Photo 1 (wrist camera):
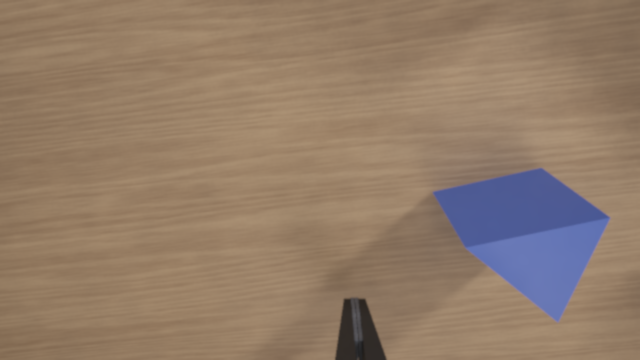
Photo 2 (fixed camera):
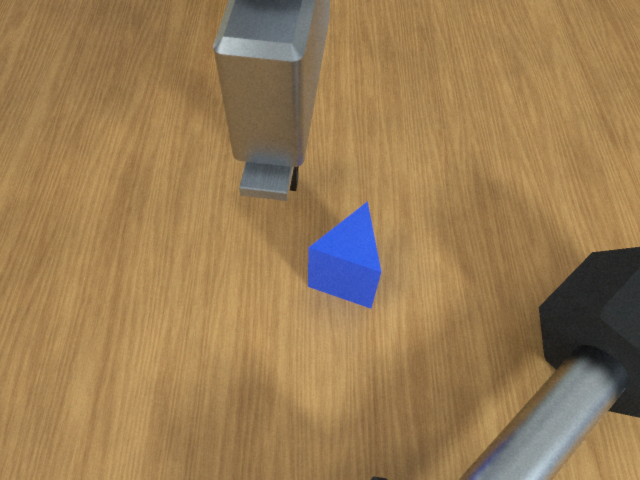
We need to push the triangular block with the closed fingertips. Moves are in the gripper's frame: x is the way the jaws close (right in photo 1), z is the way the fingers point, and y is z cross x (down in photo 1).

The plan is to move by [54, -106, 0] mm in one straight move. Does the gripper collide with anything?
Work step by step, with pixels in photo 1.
Path of the gripper's tip: [354, 306] to [544, 2]
Height above the table: 8 mm to 8 mm
After 45 mm, a finger hits the triangular block at [466, 247].
Answer: Yes

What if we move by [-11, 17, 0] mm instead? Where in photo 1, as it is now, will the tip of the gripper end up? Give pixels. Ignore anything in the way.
[325, 341]

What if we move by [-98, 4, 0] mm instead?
[96, 314]

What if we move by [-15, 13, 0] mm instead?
[314, 334]

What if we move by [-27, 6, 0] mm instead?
[282, 320]
